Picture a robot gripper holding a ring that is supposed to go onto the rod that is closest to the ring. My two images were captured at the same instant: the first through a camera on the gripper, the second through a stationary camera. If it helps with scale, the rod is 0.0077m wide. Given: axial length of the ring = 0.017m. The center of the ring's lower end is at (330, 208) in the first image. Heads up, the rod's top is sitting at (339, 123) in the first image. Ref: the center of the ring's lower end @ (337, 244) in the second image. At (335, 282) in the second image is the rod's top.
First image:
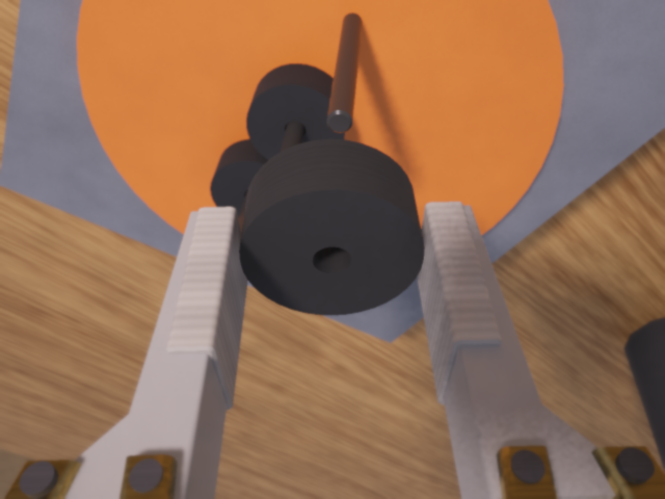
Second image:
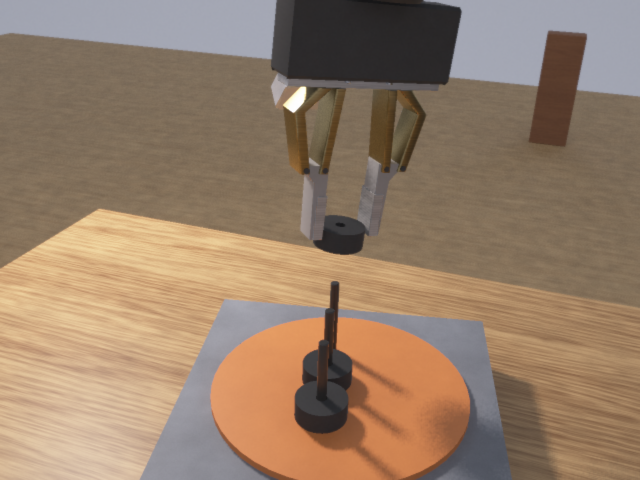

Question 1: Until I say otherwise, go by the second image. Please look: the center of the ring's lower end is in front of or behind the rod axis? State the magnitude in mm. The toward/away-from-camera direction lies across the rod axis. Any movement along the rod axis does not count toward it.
0.2 mm in front

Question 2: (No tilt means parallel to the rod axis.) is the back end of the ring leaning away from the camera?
yes

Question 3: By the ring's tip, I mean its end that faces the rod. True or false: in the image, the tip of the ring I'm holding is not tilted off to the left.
False

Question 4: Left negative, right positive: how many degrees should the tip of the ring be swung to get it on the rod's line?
5°

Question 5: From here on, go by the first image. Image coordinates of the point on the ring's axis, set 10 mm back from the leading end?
(331, 237)

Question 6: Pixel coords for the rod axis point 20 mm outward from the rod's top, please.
(334, 165)

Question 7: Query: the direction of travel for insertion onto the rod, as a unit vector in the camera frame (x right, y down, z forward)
[0.08, -0.73, 0.68]

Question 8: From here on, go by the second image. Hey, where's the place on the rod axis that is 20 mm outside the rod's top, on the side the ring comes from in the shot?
(336, 261)

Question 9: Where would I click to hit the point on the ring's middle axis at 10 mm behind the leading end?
(339, 232)

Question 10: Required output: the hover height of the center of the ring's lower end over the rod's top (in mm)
36.3

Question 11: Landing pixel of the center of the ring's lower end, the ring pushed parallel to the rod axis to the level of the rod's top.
(335, 282)

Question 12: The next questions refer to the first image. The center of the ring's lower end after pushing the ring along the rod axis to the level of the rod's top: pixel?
(341, 124)
